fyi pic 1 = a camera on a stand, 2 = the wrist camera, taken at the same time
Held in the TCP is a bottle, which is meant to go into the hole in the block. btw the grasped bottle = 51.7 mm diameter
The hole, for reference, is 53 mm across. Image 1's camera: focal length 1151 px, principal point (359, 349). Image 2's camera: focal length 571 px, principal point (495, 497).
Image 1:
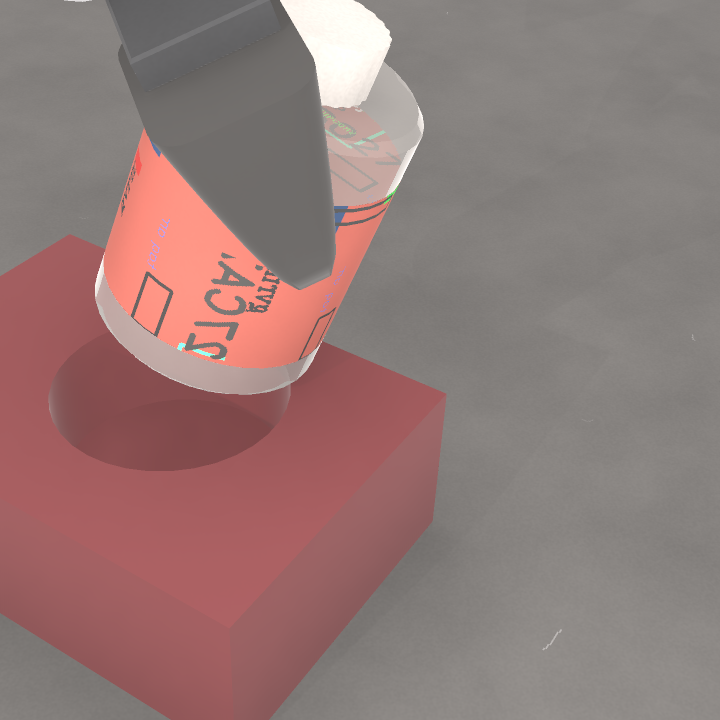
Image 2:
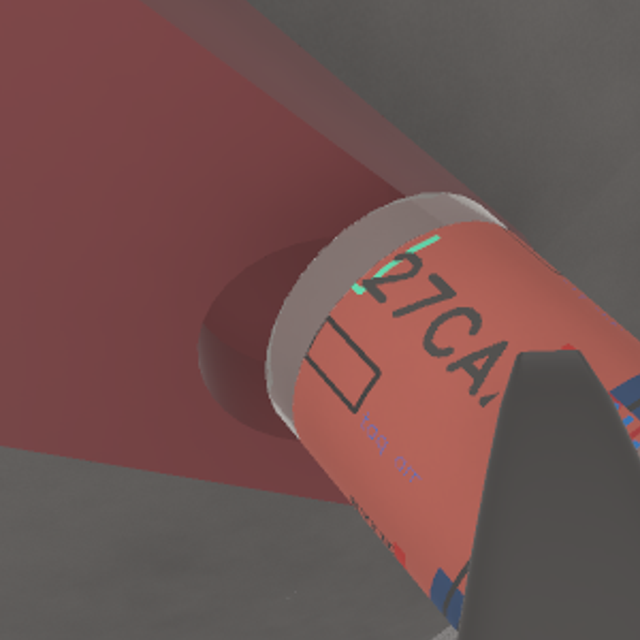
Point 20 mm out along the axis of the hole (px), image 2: (367, 428)
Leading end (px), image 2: (390, 325)
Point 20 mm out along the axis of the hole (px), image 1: (165, 315)
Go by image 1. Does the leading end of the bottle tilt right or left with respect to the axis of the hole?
Left
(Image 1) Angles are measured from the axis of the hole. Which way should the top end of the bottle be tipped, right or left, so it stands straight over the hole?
It should be tipped left.
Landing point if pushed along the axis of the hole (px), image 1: (207, 349)
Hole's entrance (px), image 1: (171, 388)
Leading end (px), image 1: (206, 319)
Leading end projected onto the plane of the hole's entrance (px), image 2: (377, 295)
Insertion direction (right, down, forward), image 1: [-0.04, 0.79, 0.61]
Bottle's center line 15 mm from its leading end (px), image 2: (441, 378)
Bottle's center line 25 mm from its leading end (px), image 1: (240, 233)
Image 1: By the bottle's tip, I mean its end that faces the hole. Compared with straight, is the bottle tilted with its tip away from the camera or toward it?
It's tilted with its tip away from the camera.
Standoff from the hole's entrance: 8.8 mm
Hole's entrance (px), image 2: (341, 356)
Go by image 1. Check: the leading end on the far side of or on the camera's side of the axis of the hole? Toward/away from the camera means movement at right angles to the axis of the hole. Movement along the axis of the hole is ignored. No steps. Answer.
Far side
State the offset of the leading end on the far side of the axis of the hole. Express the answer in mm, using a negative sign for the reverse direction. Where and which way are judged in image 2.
-11.3
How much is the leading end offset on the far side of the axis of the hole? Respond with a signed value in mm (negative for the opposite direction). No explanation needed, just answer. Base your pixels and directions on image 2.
-11.3
